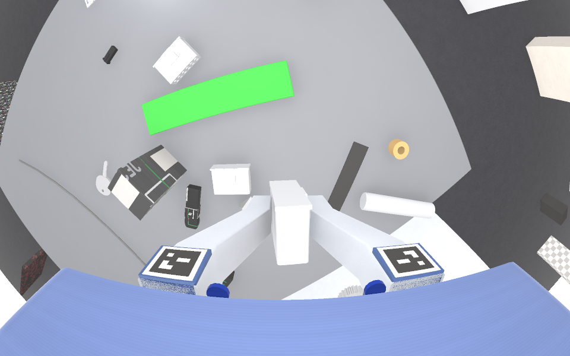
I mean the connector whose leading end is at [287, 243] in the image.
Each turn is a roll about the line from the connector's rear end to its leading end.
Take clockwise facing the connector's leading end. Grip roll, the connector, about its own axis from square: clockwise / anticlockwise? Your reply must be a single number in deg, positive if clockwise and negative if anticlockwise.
6
